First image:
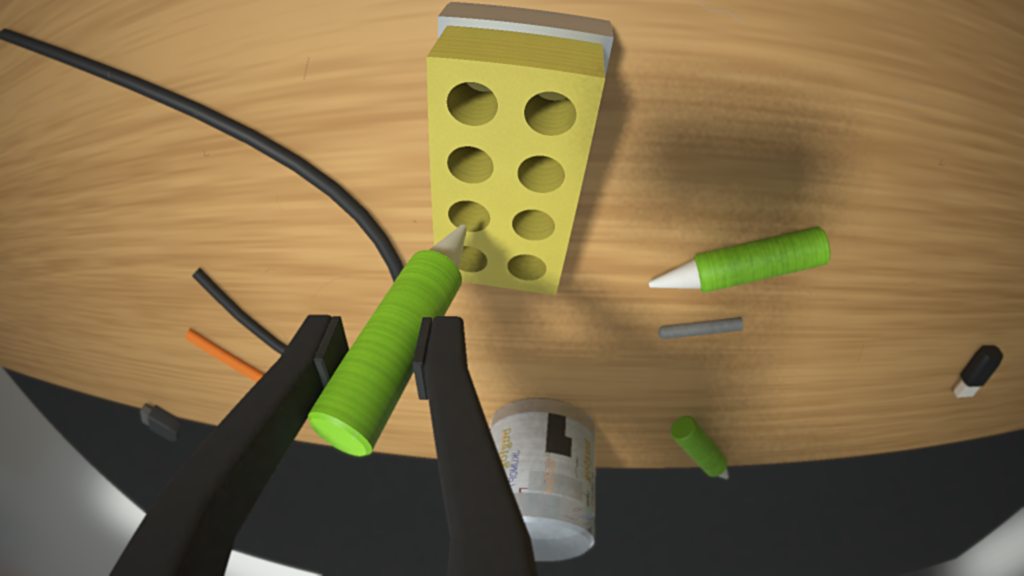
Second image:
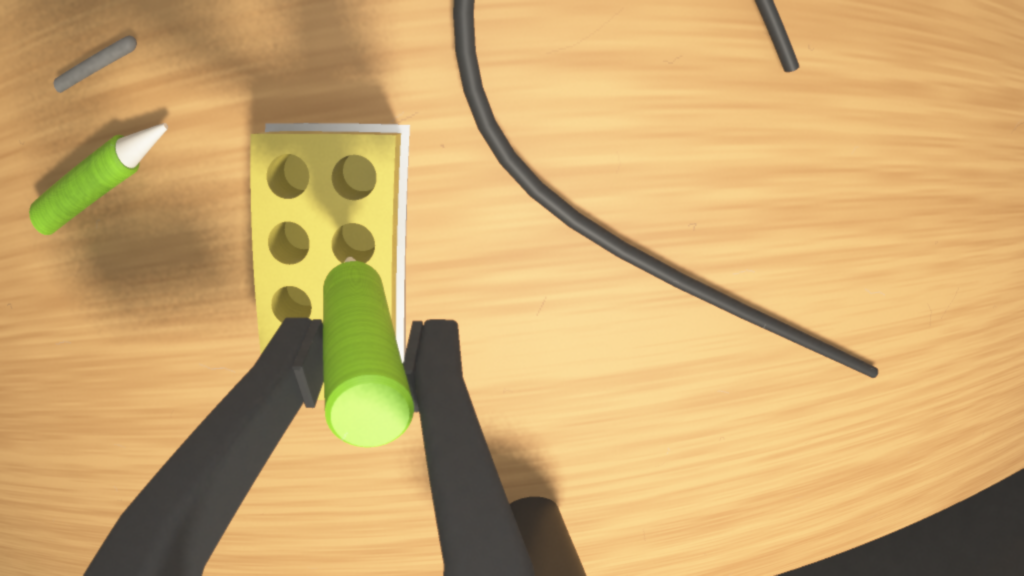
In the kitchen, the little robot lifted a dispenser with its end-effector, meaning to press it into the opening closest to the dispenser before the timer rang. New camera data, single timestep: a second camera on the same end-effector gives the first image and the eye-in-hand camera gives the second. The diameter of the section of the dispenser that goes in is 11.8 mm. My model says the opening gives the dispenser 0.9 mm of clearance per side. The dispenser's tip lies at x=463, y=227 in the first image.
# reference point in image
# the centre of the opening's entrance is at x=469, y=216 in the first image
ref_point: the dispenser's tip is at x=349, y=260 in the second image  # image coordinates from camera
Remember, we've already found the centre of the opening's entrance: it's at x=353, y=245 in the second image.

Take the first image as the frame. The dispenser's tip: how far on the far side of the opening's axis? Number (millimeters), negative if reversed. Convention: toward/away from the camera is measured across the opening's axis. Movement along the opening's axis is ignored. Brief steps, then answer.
The first image: tip at x=463, y=227, opening at x=469, y=216
The second image: tip at x=349, y=260, opening at x=353, y=245
Let g be the gap along the axis, d the offset away from the first image's camera, and s the offset to the right in the first image
s ≈ -0.8 mm
In the first image it looks 3.7 mm out along the axis: 0.7 g + 0.71 d = 3.7
In the second image it looks 4.3 mm out along the axis: 0.28 g - 0.89 d + 0.36 s = 4.3
Solving: g = 8.0 mm, d = -2.6 mm
Final answer: -2.6
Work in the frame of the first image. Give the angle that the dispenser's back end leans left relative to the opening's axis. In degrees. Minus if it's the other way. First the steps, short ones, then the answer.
Tip at x=463, y=227
50 mm back along its center line: x=386, y=353
If it were straight, that would be at x=426, y=374
The difference has a component of 43.3 px left
At about 4.2 px/mm, that's 43.3 / 4.2 = 10.3 mm
Its back end leans asin(10.3 / 50) = 12° that way, so its tip points right
Final answer: 12
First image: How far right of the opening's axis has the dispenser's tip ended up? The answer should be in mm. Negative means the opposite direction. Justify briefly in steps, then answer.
Tip at x=463, y=227, opening at x=469, y=216
Gap along the axis ≈ 8.0 mm
Pushed straight in, it lands at x=468, y=210
Its miss has a component of 2.4 px left
Scale that way ≈ 3.19 px/mm
Offset = 2.4 / 3.19 = 0.8 mm
Final answer: -0.8
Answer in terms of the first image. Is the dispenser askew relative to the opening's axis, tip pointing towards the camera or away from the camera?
away
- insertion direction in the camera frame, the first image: [0.12, -0.77, 0.62]
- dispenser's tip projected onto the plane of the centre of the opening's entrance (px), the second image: x=354, y=253
